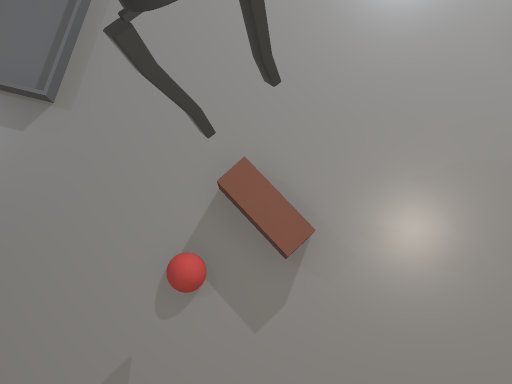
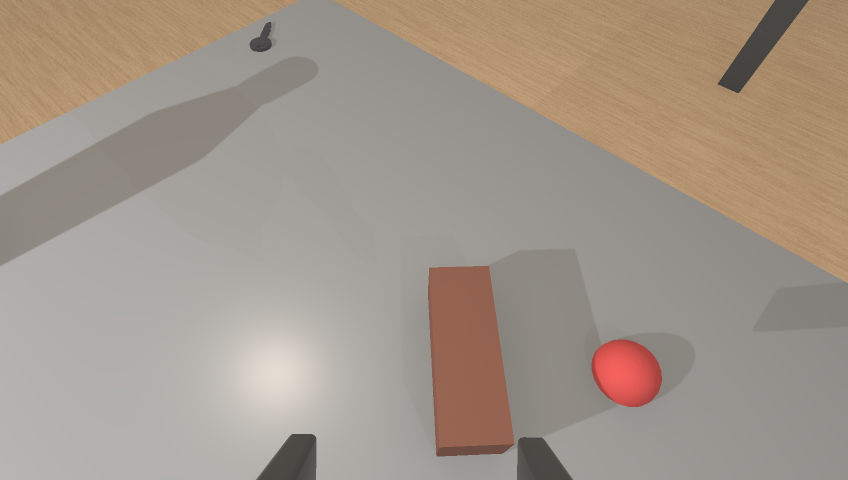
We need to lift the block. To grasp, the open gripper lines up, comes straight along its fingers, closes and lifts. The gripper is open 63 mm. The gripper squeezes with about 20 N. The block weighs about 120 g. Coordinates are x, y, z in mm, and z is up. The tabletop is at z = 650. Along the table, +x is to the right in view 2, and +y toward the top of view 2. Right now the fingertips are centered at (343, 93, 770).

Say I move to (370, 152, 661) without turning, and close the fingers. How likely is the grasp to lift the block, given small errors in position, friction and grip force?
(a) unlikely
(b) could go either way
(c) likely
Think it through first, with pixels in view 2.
Open fingertips: (409, 373) and (514, 375)
Their height above the table: 11 mm
Way in: clear.
The fingers overlap it by 36 mm from their tips.
Width at the pads: 37 mm
Once gripped, the pads press on it head-on.
Weight: about 120 g
Center of mass: (464, 355)
The pads can hold that.
Answer: c
